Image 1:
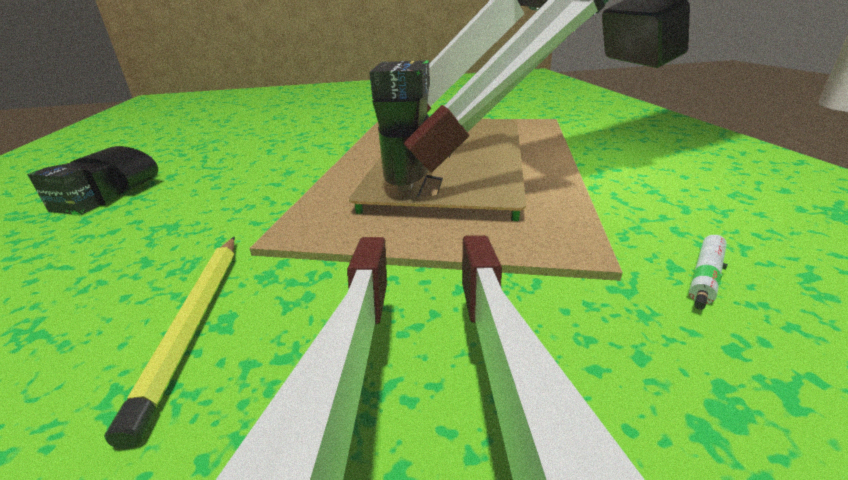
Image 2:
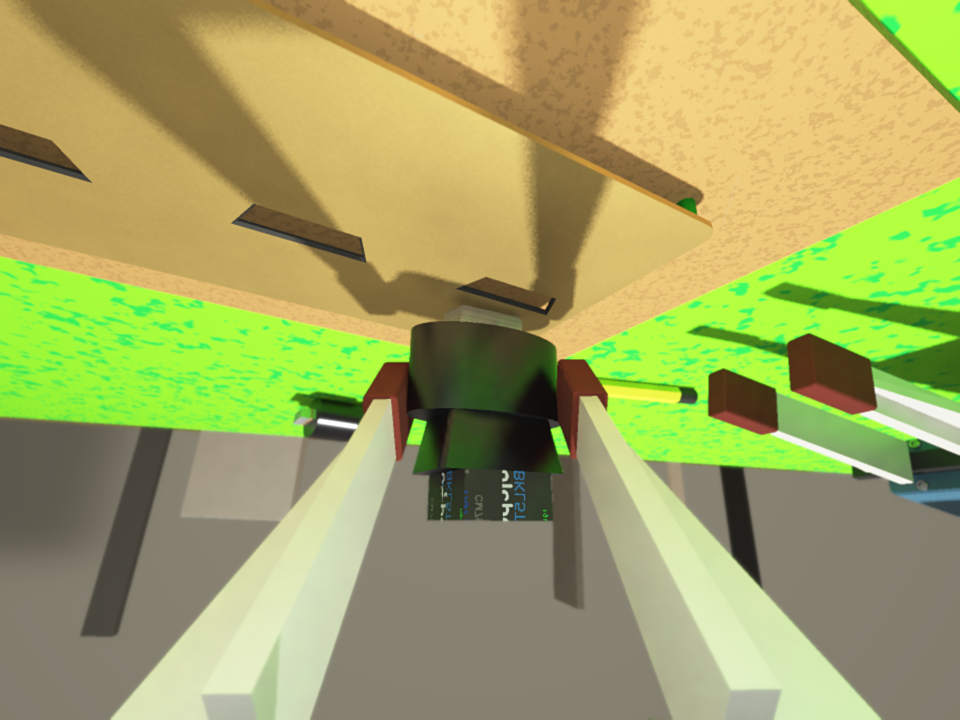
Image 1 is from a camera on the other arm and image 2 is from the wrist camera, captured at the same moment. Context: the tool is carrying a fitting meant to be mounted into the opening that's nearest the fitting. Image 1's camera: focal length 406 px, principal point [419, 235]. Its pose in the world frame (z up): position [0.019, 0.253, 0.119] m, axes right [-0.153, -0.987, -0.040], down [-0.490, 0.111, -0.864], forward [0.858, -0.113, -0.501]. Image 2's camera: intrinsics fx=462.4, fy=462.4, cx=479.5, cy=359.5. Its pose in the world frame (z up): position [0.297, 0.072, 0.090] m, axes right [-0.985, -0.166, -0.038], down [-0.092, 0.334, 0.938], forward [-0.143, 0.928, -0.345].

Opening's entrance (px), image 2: [512, 295]
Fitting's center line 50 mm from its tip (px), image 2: [487, 449]
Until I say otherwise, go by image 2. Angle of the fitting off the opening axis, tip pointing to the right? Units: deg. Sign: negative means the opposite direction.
-2
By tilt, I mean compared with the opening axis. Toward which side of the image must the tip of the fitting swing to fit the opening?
Right
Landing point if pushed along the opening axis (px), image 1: [408, 184]
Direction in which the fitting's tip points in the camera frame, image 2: [0.00, -0.95, 0.33]
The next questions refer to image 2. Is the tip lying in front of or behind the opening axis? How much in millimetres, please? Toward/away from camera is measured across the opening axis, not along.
Behind, 12.6 mm
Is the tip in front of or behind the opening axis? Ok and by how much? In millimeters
Behind, 12.6 mm
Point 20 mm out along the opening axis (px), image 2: [511, 348]
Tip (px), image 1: [408, 181]
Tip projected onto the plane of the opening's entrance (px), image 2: [487, 311]
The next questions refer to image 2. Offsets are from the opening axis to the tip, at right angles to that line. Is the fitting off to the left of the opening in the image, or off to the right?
It's off to the left.
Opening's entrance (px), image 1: [431, 185]
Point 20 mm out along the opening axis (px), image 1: [430, 156]
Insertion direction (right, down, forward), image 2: [0.04, -0.94, 0.34]
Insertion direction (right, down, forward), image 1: [0.04, 0.86, 0.50]
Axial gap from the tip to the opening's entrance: 1.6 mm
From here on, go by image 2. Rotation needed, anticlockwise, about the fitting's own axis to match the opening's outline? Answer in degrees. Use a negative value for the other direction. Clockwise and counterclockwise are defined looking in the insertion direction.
-1
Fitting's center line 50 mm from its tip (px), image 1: [403, 105]
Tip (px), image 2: [487, 315]
